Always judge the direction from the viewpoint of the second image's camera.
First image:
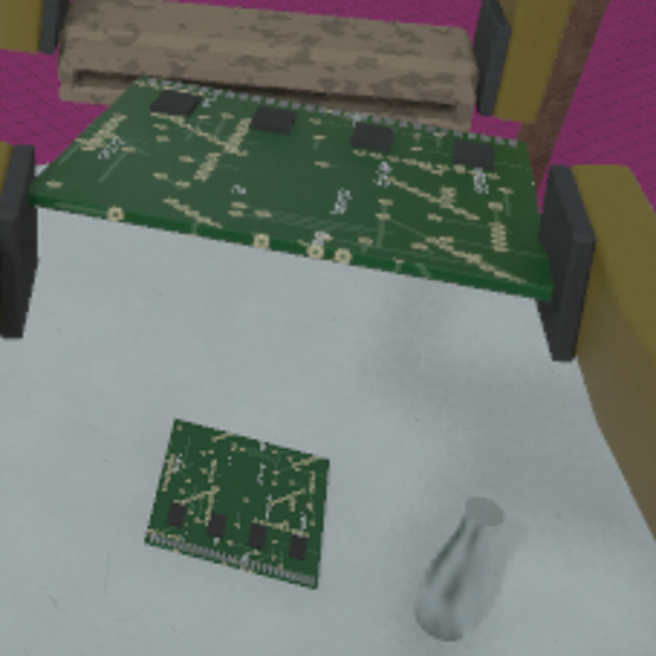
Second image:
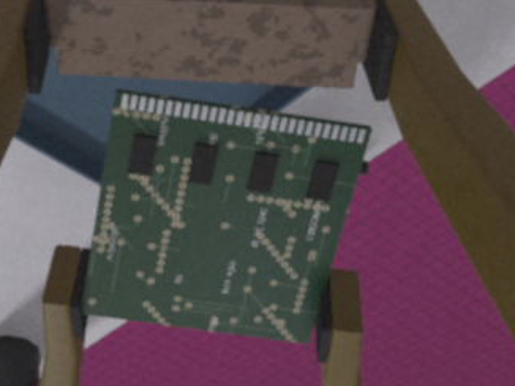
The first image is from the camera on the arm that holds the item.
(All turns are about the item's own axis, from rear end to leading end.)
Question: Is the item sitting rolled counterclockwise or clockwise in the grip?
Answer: counterclockwise
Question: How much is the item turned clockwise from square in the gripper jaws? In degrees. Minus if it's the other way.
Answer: -6
